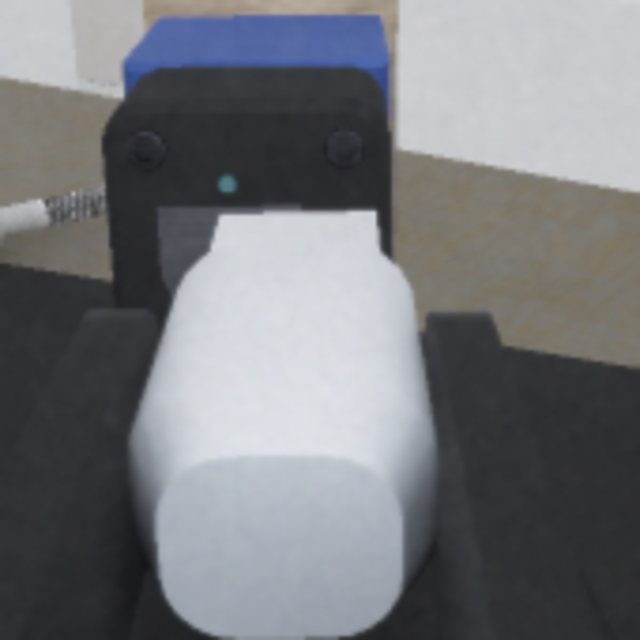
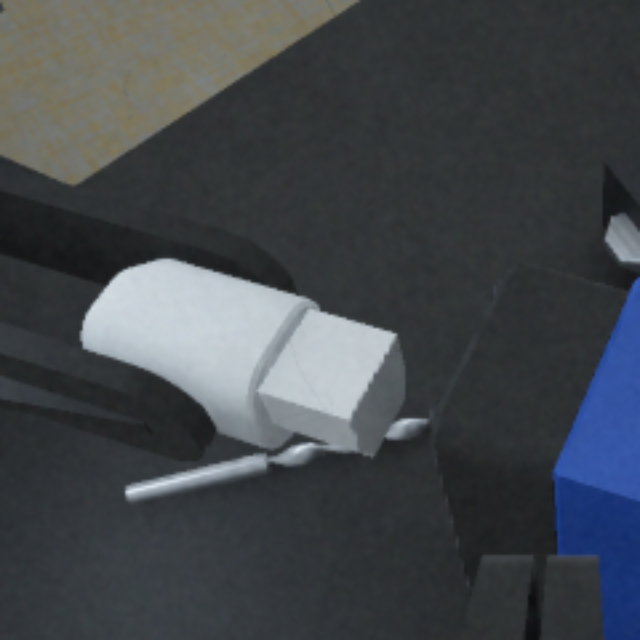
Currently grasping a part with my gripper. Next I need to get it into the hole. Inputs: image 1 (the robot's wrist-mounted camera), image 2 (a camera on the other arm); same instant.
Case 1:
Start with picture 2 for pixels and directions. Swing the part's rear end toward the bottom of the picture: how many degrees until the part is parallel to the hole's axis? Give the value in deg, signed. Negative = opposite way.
0
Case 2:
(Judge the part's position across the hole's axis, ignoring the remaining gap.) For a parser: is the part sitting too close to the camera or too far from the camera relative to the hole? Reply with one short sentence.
It is too close to the camera.
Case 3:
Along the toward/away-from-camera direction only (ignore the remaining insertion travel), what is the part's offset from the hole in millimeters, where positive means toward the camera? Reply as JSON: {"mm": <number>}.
{"mm": 8.2}
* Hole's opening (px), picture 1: (231, 265)
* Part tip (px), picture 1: (300, 274)
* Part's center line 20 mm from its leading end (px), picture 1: (293, 364)
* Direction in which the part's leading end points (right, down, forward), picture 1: [0.02, -0.33, 0.94]
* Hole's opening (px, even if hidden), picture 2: (489, 399)
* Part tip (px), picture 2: (382, 403)
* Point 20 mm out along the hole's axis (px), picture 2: (374, 364)
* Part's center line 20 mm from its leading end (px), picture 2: (265, 367)
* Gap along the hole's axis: 13.5 mm
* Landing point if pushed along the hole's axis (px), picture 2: (464, 429)
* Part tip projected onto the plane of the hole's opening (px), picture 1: (303, 229)
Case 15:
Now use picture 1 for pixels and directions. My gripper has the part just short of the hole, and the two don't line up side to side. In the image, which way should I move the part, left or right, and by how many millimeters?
Left, 7.8 mm
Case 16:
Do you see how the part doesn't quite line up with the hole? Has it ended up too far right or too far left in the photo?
It's ended up too far right.
